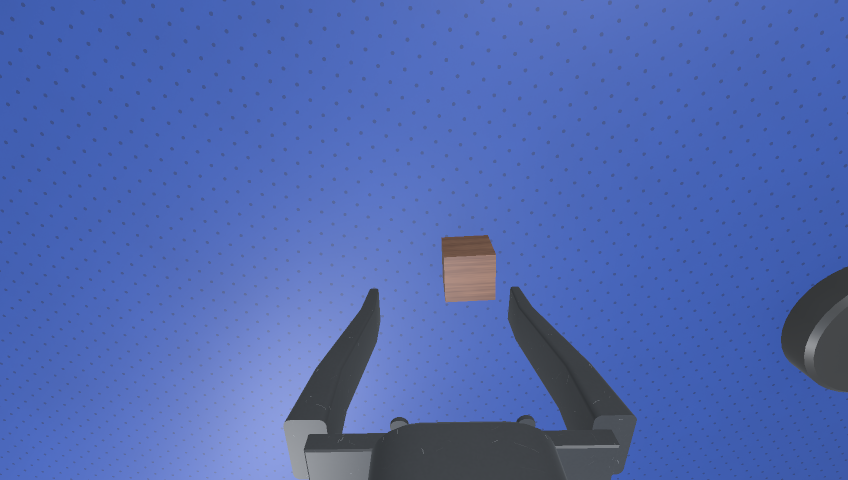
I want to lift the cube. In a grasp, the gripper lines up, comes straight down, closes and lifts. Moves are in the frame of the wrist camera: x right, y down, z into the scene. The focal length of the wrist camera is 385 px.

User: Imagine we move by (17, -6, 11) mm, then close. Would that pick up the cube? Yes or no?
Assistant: No

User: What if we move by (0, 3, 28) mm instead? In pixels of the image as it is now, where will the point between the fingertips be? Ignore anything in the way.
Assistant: (441, 301)

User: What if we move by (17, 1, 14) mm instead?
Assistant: (475, 302)

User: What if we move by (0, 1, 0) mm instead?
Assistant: (445, 306)

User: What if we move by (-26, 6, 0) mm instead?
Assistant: (391, 317)

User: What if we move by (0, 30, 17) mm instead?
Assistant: (442, 355)

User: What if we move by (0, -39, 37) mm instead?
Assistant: (440, 227)

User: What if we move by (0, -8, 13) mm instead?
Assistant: (443, 285)
